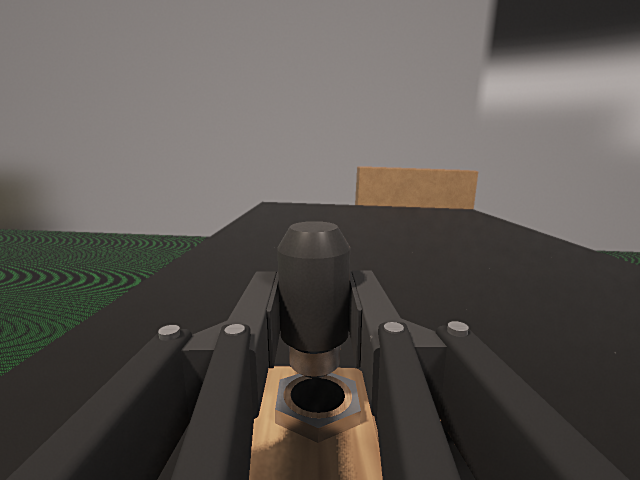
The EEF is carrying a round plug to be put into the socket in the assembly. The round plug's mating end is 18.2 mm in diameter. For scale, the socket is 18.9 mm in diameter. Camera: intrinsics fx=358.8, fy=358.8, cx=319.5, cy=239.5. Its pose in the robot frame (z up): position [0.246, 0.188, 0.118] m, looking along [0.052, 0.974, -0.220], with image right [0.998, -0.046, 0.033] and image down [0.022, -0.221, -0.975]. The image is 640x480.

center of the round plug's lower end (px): [314, 367]
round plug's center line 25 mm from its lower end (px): [314, 303]
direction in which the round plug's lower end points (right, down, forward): [0.00, 0.96, 0.26]

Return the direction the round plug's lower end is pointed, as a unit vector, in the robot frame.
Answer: [0.04, 0.04, -1.00]
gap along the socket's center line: 6.6 mm

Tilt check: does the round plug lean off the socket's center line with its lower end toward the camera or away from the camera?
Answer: away

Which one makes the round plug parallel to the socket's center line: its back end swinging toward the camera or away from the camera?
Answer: away
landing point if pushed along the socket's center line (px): [314, 383]
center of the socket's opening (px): [317, 394]

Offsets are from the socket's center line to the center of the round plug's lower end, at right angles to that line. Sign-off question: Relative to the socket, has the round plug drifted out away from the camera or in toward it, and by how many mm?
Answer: Out away from the camera, 6.2 mm

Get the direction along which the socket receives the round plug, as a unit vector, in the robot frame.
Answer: [0.00, 0.00, -1.00]

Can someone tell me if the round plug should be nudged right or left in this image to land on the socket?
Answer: It should be nudged right.

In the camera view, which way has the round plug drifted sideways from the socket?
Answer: To the left
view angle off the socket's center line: 54°

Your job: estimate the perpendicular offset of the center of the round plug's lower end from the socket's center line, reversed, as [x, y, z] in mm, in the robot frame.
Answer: [1.0, -6.3, 0.0]
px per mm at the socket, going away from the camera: 1.8

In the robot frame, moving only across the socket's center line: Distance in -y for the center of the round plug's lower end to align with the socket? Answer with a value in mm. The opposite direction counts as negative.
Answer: +6.3
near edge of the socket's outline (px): [317, 412]

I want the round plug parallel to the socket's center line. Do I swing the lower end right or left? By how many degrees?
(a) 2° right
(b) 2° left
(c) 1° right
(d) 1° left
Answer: b

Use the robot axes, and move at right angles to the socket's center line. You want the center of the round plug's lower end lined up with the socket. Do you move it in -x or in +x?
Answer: +x
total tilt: 3°
